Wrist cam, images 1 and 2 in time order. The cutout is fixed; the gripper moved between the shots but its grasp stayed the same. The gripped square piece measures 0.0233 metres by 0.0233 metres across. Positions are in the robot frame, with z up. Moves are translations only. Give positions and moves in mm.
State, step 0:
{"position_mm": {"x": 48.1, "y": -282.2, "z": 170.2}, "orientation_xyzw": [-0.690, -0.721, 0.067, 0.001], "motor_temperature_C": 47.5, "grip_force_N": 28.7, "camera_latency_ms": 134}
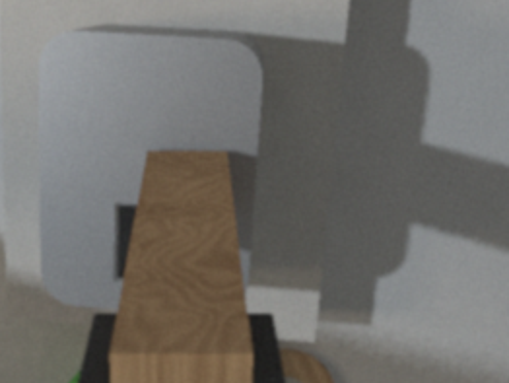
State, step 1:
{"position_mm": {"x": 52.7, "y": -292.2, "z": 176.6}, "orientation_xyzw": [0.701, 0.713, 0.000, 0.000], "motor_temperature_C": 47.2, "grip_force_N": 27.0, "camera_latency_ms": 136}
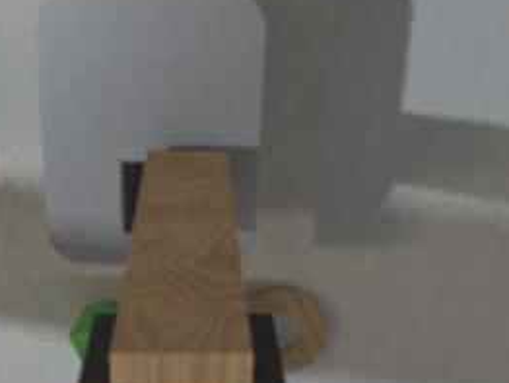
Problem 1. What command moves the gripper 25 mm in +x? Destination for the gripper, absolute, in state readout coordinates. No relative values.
{"x": 77.7, "y": -292.2, "z": 176.6}
